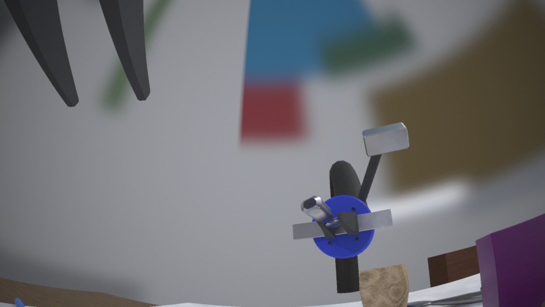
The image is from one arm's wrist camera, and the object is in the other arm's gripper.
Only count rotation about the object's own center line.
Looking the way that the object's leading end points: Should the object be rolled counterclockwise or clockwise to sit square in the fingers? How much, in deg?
17° counterclockwise
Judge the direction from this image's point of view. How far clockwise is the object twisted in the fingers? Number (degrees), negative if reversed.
-17
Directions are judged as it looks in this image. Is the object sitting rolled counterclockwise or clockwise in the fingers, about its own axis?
Counterclockwise
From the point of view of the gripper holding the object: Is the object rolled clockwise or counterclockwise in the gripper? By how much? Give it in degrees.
17° clockwise
